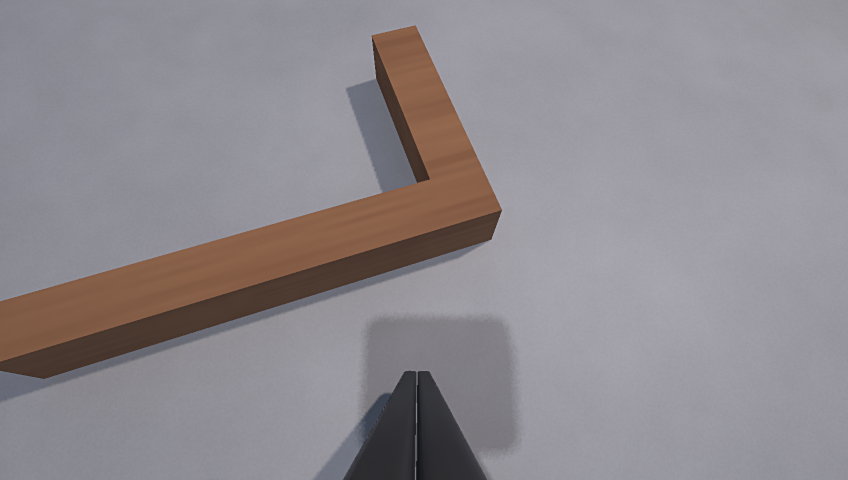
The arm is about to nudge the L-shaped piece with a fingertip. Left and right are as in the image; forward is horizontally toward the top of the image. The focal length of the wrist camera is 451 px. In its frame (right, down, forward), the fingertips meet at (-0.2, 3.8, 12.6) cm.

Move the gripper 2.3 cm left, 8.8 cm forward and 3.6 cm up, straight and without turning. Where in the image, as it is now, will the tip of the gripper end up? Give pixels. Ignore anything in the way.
(339, 39)

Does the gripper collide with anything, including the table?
No.

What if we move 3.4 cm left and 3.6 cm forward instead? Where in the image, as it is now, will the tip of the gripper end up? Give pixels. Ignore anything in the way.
(308, 258)

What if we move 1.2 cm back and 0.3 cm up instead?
(416, 424)
